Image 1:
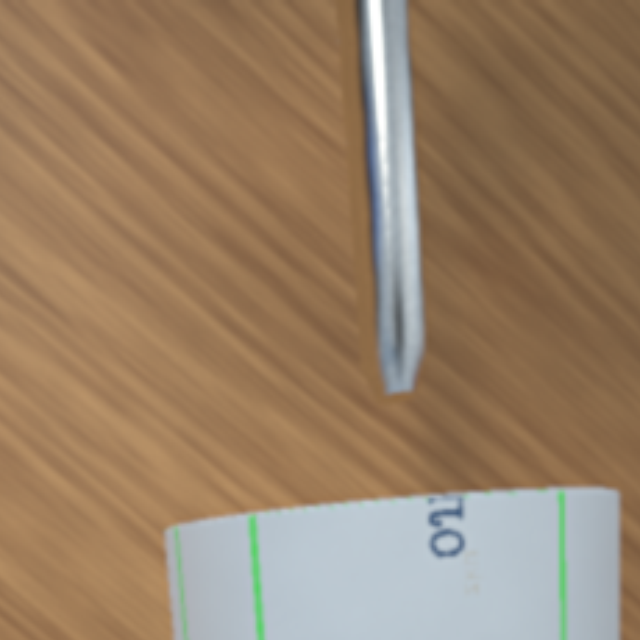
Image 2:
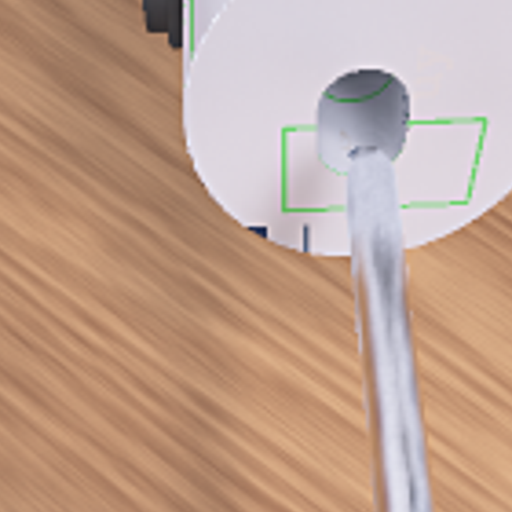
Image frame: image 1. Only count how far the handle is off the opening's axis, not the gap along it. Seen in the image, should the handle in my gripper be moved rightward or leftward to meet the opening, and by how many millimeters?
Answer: Leftward, 1.4 mm
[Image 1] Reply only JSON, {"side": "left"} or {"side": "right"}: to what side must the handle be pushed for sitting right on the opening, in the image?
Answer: {"side": "left"}
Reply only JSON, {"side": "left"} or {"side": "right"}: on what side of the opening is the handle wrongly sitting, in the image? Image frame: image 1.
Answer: {"side": "right"}
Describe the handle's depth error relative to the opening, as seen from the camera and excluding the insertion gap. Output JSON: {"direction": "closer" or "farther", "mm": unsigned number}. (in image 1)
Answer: {"direction": "closer", "mm": 4.6}
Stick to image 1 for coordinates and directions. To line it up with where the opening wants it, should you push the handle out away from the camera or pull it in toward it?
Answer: Push out
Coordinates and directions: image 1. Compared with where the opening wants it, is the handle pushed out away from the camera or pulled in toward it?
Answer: Pulled in
